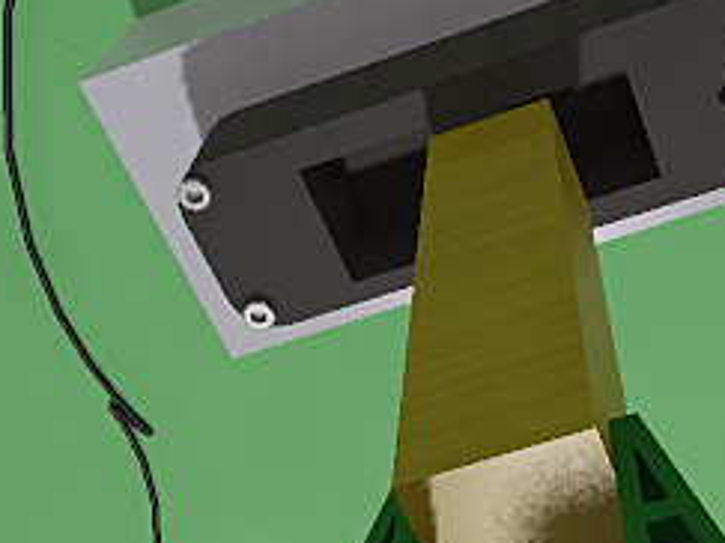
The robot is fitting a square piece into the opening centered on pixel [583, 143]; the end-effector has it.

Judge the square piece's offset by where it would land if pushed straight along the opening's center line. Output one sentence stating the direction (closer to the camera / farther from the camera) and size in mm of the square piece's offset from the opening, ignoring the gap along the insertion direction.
The square piece is 3.9 mm farther from the camera.
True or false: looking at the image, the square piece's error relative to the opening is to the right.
False
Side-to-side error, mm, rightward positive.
-14.7 mm
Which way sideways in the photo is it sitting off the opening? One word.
left
